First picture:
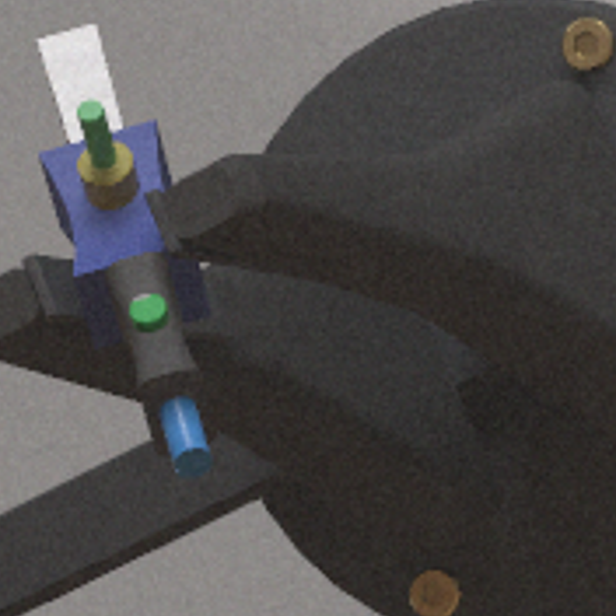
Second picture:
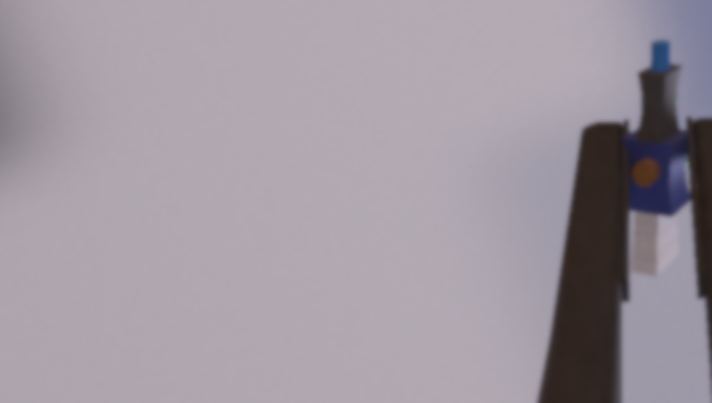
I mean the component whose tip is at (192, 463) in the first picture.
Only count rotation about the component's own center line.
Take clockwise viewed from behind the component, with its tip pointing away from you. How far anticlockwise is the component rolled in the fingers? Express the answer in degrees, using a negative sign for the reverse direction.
23

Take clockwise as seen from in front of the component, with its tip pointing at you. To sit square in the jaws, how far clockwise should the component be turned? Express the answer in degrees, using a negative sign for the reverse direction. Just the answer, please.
-23
